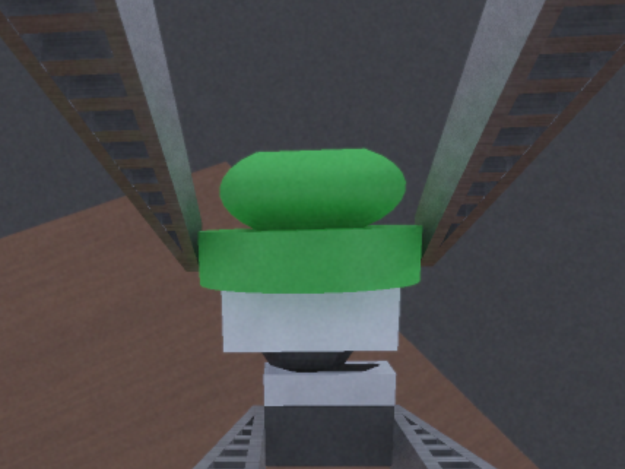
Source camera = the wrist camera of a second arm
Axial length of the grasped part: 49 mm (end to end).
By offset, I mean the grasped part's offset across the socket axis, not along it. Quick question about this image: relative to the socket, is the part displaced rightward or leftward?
It's displaced leftward.
